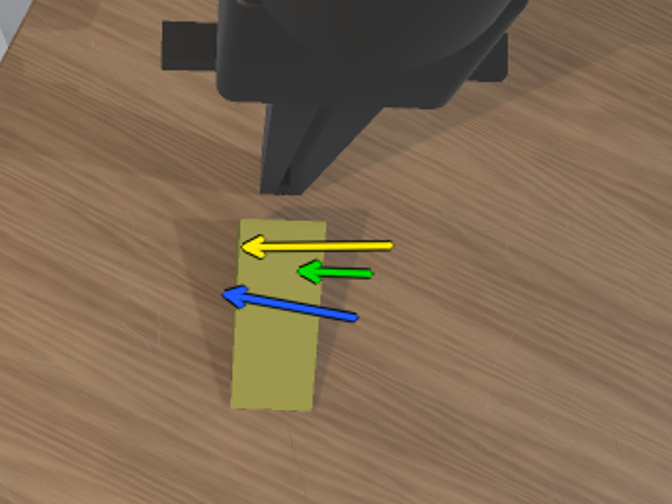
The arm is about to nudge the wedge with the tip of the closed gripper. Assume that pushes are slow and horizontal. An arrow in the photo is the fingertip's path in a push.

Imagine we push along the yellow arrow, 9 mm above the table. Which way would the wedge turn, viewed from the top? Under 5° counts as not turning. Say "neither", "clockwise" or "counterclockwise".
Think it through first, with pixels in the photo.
The push goes from (389, 245) to (245, 247).
In the photo, it goes mostly left.
The center of mass is at (276, 295).
The push's line passes above the center of mass.
Pushing left, above the center of mass, turns it counterclockwise.
Answer: counterclockwise
